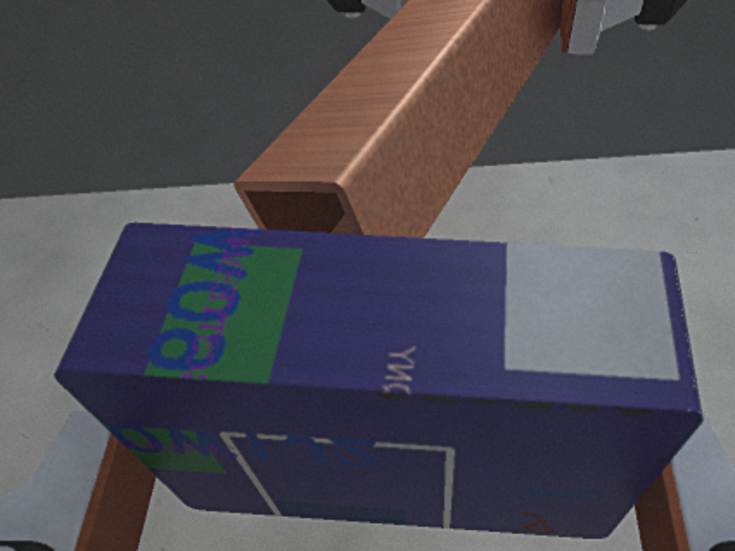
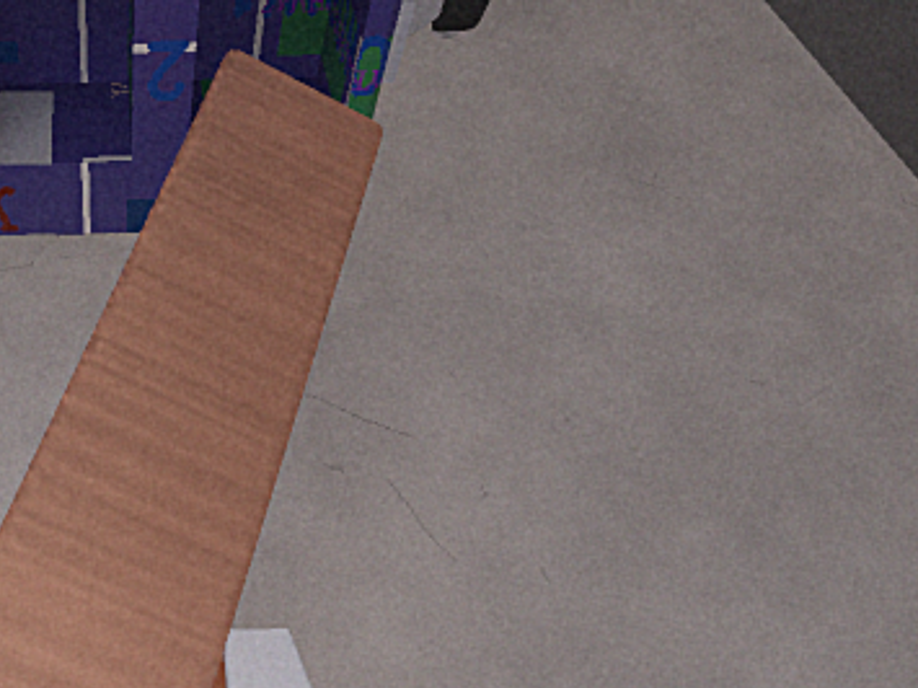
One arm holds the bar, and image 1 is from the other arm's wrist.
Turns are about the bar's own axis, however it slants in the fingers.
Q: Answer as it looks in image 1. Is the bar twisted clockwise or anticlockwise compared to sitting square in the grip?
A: Anticlockwise

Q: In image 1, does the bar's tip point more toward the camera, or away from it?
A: Toward

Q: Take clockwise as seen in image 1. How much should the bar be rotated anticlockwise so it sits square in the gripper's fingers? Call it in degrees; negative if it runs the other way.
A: -17.0
